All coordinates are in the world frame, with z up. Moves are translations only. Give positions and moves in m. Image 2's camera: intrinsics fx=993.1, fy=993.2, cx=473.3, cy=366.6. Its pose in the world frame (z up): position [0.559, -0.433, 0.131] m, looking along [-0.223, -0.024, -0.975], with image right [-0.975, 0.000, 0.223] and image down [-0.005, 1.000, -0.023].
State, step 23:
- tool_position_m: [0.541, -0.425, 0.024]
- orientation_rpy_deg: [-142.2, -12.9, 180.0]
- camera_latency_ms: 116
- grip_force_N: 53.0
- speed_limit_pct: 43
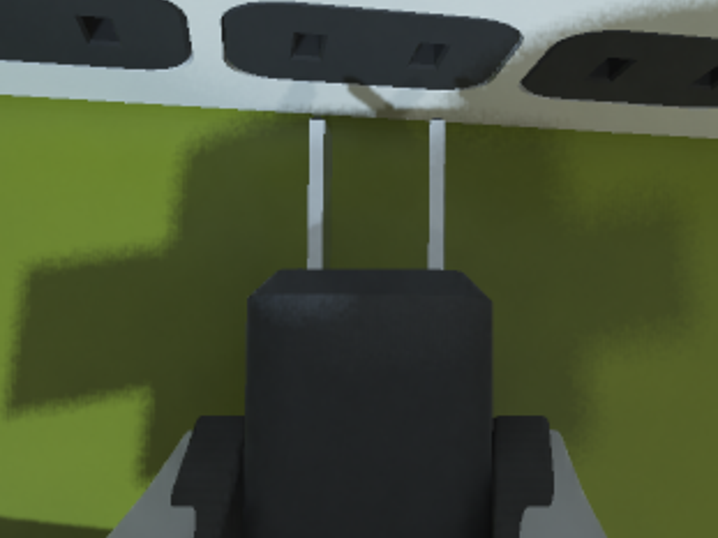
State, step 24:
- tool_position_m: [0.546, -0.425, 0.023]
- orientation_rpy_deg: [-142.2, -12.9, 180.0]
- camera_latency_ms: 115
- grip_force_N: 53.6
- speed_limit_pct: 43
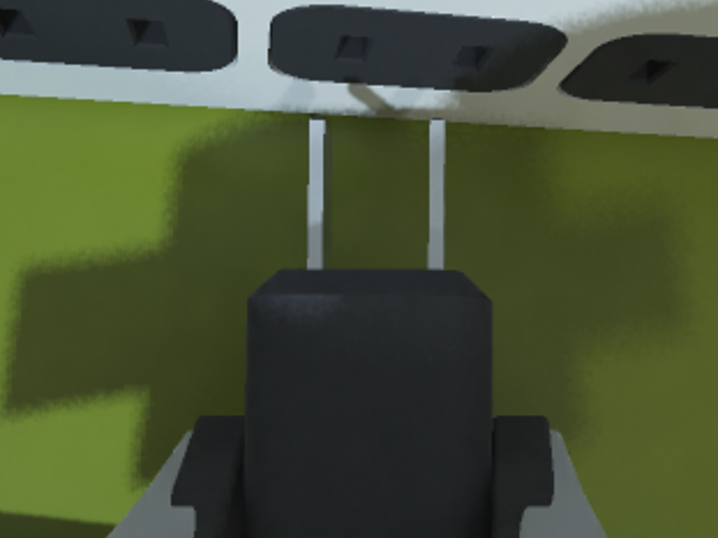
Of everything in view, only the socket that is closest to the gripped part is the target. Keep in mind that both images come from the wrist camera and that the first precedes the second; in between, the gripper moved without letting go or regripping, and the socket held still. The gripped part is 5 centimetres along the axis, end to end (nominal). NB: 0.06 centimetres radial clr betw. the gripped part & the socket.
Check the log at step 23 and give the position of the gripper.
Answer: [0.541, -0.425, 0.024]
